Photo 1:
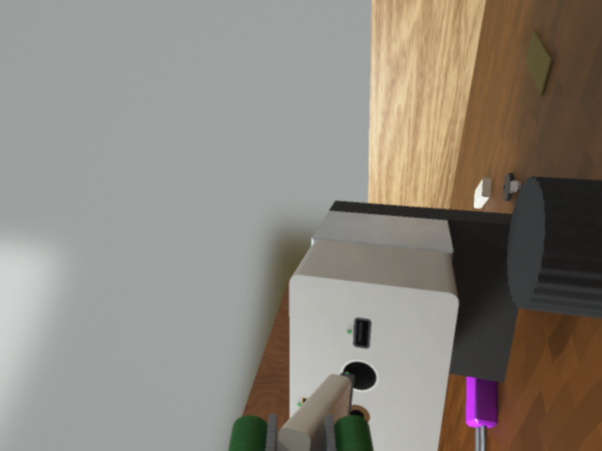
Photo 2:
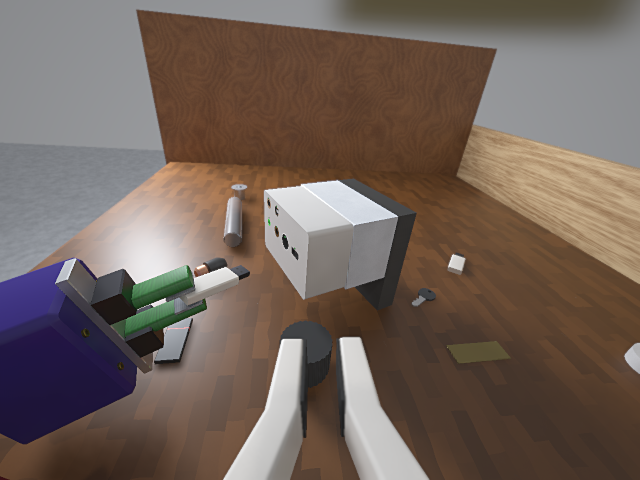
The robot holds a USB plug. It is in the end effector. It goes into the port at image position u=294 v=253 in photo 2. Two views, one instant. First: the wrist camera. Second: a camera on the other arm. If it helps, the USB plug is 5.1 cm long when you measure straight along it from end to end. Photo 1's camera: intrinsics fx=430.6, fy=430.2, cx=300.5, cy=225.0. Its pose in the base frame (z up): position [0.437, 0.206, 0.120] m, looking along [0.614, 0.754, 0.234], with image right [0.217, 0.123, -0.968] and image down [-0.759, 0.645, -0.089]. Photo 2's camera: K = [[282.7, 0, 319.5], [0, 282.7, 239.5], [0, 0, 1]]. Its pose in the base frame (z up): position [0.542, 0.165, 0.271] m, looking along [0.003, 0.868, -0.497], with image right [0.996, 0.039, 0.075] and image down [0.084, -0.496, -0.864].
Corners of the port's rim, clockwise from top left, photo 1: (356,319), (369,321), (367,346), (355,345)
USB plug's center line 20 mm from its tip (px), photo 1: (329,415)
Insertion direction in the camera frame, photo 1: [0.25, -0.32, 0.91]
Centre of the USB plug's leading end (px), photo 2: (245,270)
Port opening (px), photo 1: (362,333)

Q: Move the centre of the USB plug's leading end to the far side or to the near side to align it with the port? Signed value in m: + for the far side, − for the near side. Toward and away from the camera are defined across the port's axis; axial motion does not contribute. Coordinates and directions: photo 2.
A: 0.0062

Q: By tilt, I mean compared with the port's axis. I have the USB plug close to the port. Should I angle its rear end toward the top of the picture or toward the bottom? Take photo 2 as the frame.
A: Top
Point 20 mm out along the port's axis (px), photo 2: (273,258)
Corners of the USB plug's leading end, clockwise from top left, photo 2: (240,264), (250,271), (249,276), (240,269)
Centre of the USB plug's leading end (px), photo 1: (346,392)
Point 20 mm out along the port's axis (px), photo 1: (355,361)
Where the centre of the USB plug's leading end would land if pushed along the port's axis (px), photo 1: (363,317)

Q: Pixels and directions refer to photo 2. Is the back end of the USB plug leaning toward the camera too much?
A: Yes

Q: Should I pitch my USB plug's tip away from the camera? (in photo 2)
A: No.
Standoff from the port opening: 0.0467 m

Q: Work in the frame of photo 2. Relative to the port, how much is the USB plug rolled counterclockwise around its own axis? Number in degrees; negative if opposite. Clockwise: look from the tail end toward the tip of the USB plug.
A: 0
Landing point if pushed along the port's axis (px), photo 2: (298,258)
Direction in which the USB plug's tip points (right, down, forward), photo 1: [0.33, 0.03, 0.94]
